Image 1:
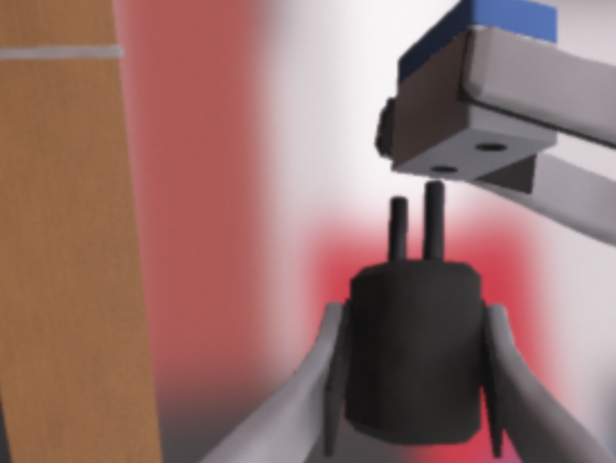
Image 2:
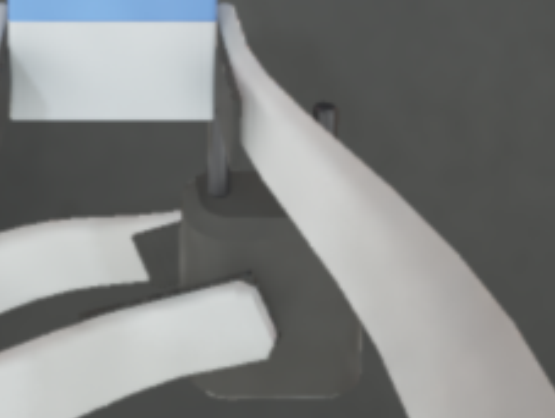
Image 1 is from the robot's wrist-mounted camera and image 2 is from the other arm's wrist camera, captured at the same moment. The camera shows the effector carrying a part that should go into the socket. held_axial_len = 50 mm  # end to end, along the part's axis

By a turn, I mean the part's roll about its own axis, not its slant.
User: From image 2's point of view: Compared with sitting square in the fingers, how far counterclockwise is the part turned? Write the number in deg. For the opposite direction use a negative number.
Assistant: 23.6
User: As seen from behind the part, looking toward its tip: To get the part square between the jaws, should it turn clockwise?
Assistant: no
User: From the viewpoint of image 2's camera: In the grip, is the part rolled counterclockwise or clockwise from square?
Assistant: counterclockwise
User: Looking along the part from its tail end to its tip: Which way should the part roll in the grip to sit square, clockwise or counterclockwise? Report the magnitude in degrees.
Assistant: 23.6 degrees counterclockwise
